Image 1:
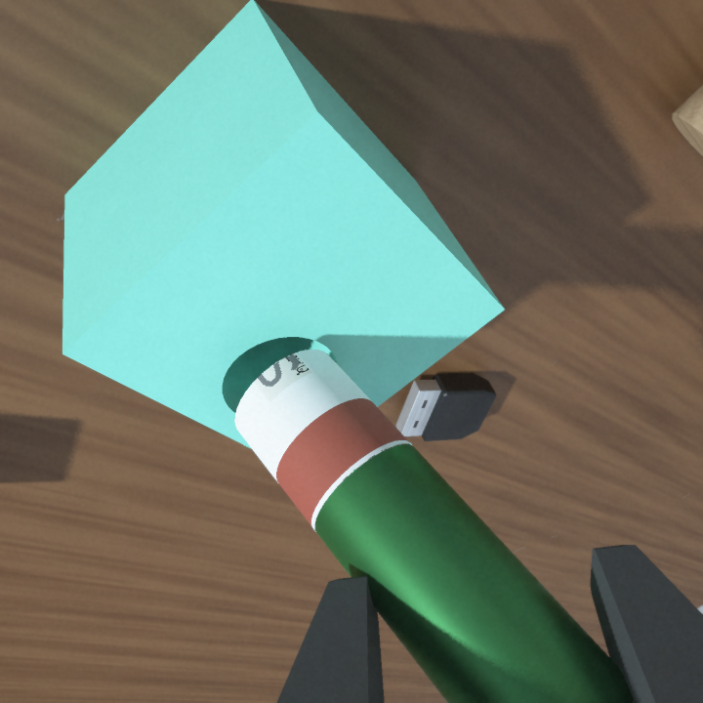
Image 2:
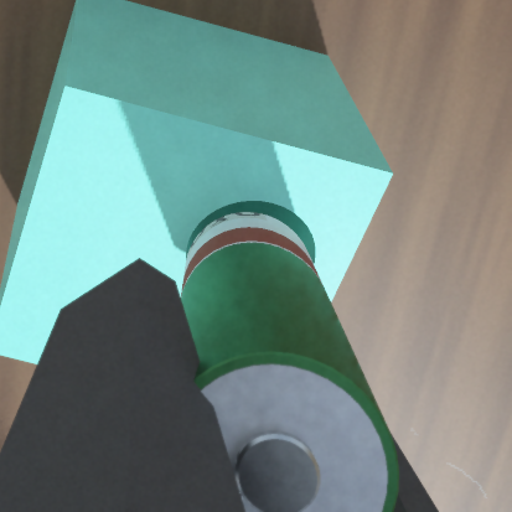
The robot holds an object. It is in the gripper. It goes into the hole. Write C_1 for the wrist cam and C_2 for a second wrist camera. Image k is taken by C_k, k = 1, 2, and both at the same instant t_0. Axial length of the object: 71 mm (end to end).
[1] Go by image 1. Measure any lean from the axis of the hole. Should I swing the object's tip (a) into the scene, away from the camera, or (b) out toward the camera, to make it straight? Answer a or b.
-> a

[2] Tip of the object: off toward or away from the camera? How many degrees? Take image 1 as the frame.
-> Toward, 10.9°

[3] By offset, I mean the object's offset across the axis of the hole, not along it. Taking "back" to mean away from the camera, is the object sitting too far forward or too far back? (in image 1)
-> too far forward

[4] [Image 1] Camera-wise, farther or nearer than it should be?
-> Nearer

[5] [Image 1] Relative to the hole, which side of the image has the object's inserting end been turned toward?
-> Left

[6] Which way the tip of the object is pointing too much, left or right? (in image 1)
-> It points too much to the left.
